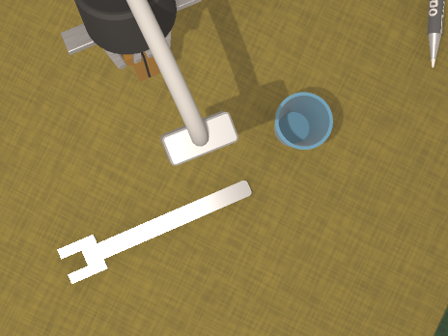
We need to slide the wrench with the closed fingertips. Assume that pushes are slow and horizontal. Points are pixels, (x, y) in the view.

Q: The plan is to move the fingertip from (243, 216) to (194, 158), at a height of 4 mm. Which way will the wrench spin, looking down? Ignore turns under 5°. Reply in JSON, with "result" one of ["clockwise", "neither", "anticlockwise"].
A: {"result": "anticlockwise"}
